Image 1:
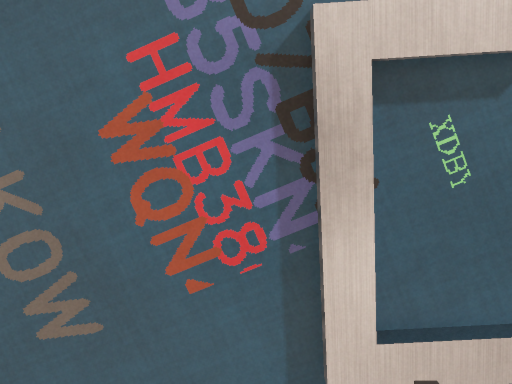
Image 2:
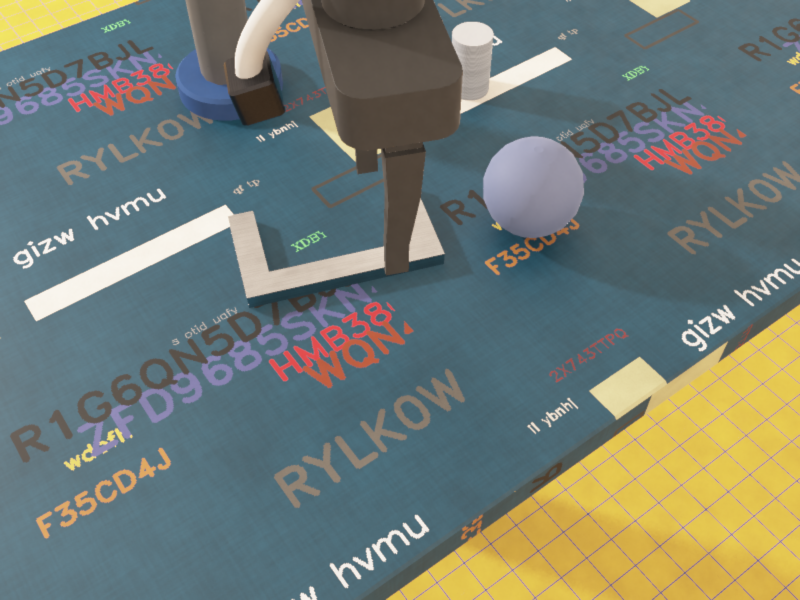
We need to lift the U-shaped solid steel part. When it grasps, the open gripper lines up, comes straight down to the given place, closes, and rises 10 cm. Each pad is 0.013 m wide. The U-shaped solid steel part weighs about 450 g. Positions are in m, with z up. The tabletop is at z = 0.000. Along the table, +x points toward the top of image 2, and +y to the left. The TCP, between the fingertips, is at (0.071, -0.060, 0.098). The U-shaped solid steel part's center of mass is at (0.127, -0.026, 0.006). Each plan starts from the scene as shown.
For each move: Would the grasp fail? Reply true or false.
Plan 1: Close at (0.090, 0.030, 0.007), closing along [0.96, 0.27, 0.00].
true
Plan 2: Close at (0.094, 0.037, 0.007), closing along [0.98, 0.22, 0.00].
true
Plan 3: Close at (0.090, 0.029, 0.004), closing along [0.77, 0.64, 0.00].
true
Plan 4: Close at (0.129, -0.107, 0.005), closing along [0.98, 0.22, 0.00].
true
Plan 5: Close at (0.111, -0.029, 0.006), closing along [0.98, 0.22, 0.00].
false
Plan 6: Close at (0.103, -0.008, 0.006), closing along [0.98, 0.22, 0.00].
false
